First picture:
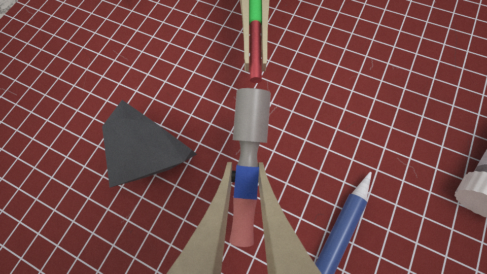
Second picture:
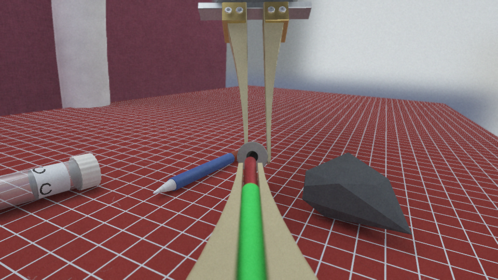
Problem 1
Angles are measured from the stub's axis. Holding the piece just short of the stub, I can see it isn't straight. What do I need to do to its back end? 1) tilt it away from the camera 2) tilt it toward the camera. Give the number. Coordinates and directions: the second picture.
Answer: 2
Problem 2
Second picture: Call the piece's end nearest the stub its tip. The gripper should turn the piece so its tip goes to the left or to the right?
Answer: So the tip goes to the right.
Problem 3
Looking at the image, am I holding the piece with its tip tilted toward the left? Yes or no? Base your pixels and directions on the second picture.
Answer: Yes
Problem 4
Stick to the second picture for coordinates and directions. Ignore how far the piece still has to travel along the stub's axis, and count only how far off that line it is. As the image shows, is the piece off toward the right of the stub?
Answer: Yes
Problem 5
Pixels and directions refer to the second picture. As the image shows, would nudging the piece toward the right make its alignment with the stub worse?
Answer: Yes
